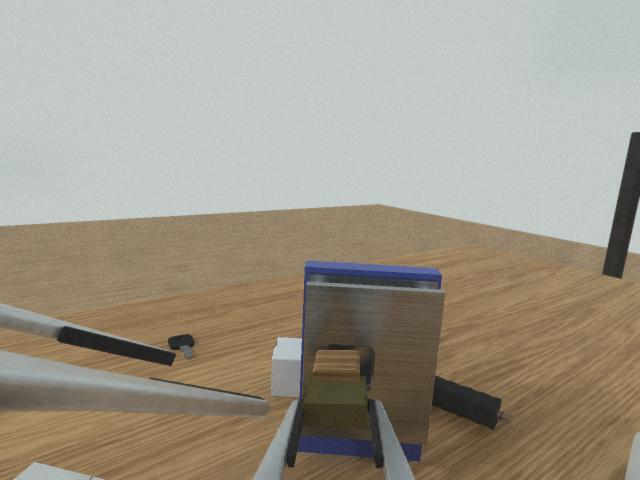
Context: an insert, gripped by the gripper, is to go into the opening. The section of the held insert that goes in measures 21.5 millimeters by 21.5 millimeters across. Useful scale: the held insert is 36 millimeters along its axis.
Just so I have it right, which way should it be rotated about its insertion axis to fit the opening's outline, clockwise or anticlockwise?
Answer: Clockwise

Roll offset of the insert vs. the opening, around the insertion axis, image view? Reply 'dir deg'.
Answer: ccw 5

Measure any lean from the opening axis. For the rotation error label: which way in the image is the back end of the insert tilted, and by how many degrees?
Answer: Left, 2°

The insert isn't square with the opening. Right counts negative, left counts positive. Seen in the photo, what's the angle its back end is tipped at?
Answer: 2°

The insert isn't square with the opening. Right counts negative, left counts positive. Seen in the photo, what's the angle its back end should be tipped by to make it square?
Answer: -2°

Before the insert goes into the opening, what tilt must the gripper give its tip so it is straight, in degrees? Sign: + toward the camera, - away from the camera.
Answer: -2°

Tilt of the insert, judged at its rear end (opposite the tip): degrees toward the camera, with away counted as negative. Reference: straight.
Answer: -2°

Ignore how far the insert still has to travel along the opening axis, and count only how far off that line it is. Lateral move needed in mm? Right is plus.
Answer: 5.3 mm
